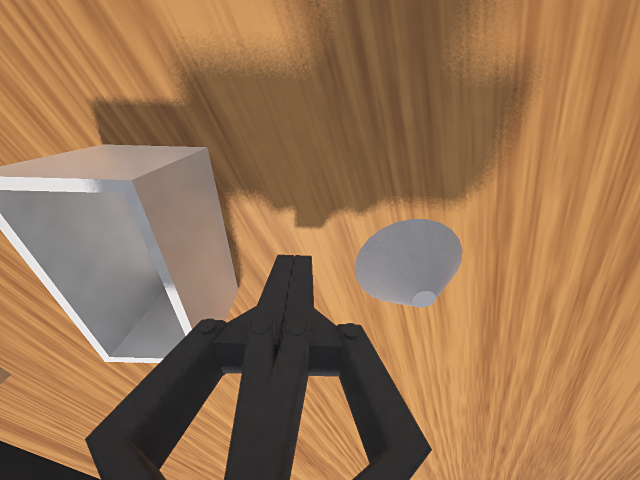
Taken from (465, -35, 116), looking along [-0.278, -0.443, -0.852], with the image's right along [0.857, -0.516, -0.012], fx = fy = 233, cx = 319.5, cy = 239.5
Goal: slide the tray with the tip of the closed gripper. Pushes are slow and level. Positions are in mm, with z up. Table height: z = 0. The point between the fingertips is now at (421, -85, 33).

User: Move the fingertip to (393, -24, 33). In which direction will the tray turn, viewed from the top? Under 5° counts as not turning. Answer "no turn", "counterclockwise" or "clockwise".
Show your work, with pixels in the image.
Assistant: The push goes from (294, 268) to (138, 187).
In the image, it goes mostly left.
The center of mass is at (160, 252). Projected to the push's height, it's at (144, 266).
The push's line passes above the center of mass.
Pushing left, above the center of mass, turns it counterclockwise.
Answer: counterclockwise
